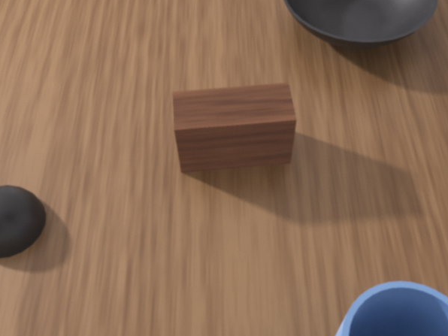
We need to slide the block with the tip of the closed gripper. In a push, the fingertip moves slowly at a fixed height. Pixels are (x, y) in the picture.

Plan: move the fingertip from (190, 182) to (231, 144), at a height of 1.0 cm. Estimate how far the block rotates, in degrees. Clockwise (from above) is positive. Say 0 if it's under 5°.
21
